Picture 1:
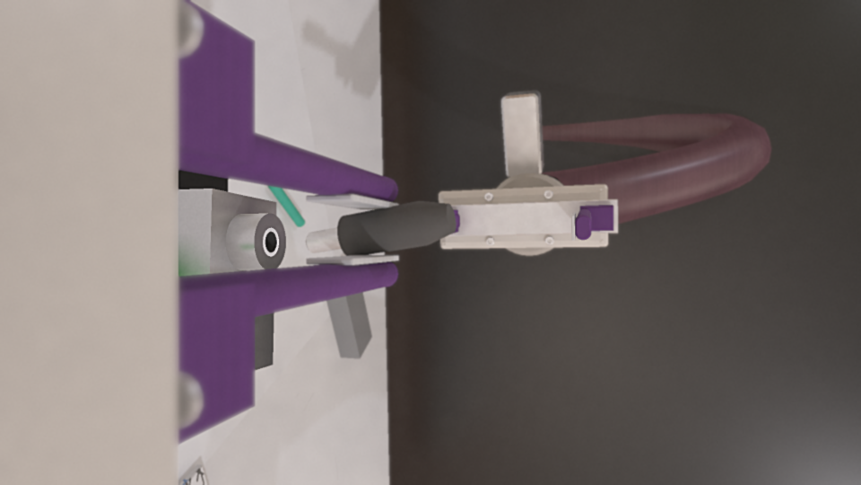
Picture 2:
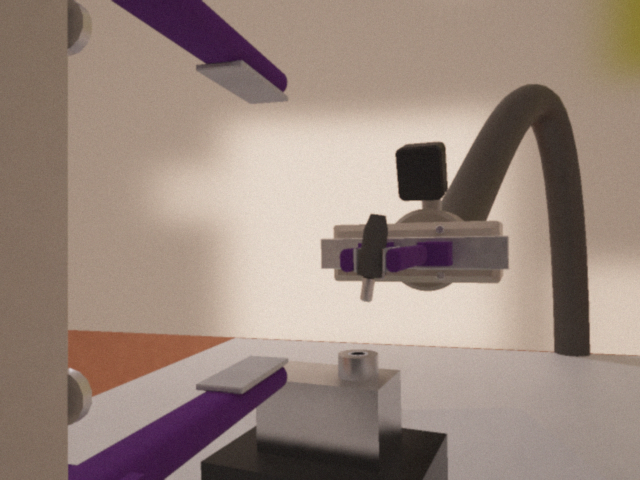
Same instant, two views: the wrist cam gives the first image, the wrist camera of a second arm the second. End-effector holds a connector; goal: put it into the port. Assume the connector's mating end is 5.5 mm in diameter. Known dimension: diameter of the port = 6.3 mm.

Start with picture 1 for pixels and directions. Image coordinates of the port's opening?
(271, 242)

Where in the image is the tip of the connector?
(309, 243)

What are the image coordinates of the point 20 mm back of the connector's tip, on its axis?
(380, 230)

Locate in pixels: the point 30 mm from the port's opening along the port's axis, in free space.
(367, 242)

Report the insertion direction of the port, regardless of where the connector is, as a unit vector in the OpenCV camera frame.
[-0.96, 0.00, 0.27]

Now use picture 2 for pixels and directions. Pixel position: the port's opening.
(358, 353)

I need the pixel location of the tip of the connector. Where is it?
(365, 301)

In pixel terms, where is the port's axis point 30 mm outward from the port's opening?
(356, 280)

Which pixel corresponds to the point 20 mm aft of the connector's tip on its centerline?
(372, 256)

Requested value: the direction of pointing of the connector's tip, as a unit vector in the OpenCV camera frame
[-0.14, 0.99, 0.02]

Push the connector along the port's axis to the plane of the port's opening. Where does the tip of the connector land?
(366, 346)

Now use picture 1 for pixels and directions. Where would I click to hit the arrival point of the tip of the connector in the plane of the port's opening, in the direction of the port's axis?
(242, 243)

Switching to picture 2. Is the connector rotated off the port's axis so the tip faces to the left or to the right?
left

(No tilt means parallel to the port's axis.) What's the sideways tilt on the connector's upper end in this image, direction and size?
Right, 9°

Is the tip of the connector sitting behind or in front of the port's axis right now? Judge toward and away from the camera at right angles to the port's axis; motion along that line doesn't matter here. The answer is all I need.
behind

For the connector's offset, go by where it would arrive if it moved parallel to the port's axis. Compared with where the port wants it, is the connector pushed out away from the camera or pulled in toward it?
Pushed out

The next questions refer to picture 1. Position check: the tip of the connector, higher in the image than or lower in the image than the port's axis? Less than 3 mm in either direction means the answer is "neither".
neither

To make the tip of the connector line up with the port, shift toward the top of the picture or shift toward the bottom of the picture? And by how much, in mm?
0.3 mm up

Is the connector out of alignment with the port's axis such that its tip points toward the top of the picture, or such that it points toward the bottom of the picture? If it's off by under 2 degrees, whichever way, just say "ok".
down
